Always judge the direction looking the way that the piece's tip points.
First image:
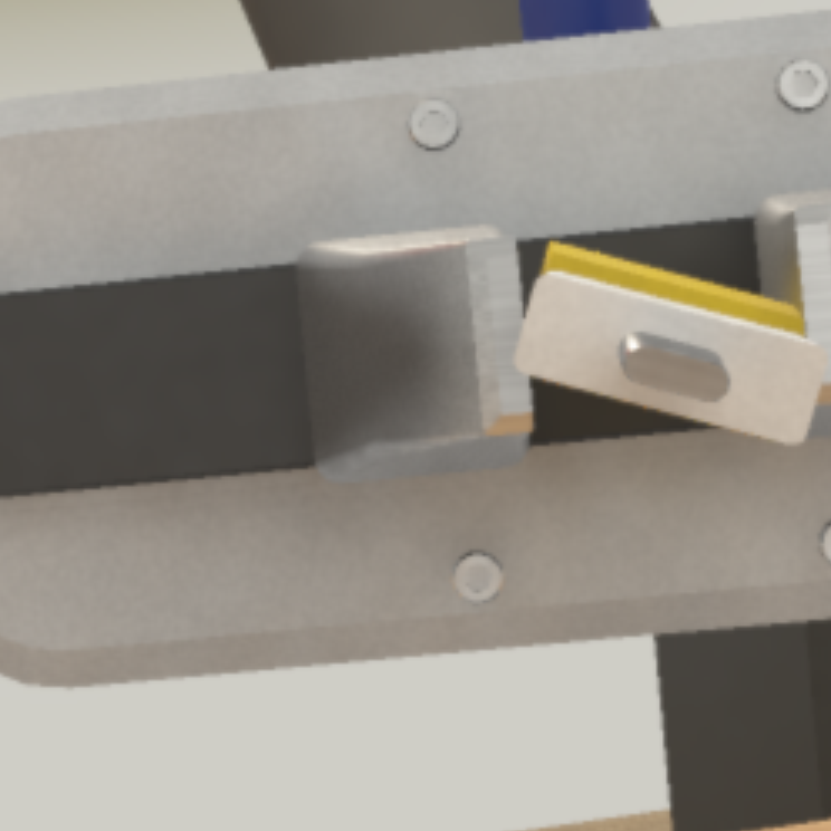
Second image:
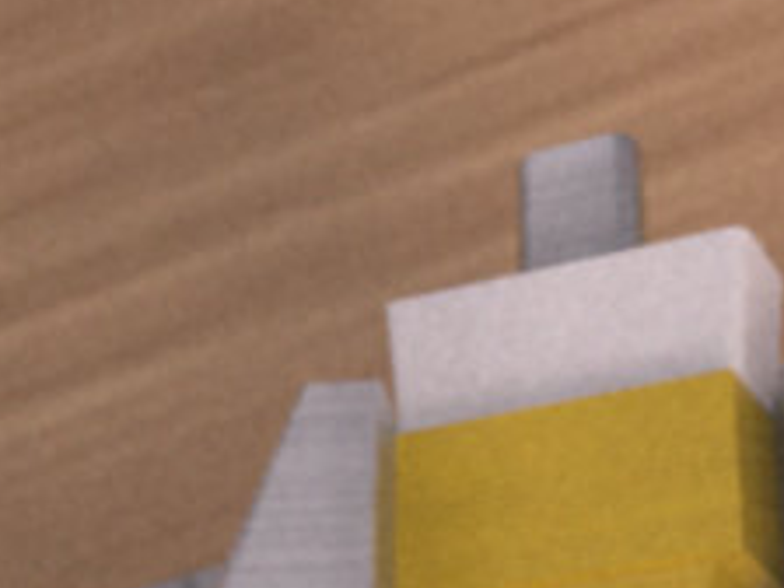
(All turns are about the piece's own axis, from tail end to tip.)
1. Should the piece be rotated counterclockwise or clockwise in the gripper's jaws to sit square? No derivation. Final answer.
Clockwise

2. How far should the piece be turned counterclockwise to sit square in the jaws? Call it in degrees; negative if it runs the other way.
-21
